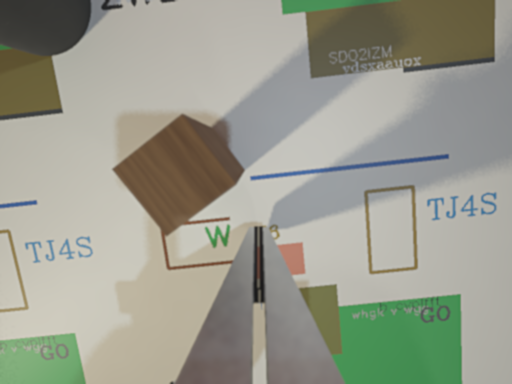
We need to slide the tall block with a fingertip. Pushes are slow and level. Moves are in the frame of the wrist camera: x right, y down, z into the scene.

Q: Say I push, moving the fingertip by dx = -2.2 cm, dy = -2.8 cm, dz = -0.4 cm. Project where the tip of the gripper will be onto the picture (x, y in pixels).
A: (214, 178)

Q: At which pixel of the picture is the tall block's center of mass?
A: (195, 169)

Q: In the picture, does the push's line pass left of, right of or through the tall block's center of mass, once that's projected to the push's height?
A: Through it

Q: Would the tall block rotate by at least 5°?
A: No
